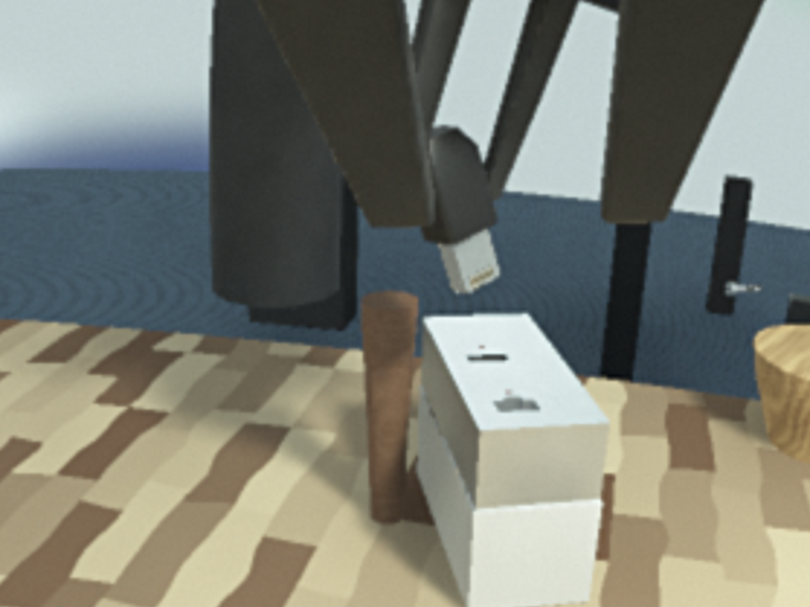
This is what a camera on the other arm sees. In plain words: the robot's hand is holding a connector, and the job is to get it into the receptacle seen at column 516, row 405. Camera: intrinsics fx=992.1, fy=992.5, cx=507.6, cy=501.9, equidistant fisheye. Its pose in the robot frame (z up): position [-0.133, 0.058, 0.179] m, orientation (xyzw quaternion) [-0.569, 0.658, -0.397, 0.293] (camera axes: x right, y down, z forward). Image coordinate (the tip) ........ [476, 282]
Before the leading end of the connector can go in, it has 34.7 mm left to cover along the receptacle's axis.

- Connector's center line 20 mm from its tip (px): [456, 214]
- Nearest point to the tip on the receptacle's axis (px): [525, 287]
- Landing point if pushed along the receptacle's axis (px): [469, 401]
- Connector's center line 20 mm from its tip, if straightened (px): [480, 210]

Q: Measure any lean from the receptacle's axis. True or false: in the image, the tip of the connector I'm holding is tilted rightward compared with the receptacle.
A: True

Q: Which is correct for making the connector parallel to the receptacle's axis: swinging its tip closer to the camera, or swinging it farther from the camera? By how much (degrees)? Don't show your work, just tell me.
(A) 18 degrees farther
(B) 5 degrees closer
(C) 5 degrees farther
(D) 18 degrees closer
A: B

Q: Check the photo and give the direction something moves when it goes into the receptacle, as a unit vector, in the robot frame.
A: [0.00, 0.00, -1.00]

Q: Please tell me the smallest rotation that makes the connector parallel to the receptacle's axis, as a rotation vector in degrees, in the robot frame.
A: [18, 2, 0]

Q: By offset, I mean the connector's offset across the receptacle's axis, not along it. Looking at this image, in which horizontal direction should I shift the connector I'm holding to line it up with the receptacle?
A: To the right.

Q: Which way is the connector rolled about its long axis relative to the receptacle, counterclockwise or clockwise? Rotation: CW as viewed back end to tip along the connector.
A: Counterclockwise
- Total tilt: 18 degrees
